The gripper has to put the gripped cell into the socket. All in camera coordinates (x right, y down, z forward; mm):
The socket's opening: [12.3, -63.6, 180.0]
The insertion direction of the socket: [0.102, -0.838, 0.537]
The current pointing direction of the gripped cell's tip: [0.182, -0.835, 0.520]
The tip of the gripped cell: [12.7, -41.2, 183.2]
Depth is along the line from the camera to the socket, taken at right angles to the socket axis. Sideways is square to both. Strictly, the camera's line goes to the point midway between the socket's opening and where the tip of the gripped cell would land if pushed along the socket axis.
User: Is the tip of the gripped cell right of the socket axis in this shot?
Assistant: yes

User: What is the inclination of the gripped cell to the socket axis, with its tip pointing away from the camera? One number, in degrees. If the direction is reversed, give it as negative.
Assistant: -1

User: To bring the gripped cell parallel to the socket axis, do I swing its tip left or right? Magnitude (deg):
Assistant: 5° left

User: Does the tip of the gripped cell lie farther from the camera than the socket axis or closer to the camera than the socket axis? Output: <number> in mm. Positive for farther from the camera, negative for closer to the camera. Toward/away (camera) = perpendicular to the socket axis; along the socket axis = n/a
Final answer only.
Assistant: 14.7
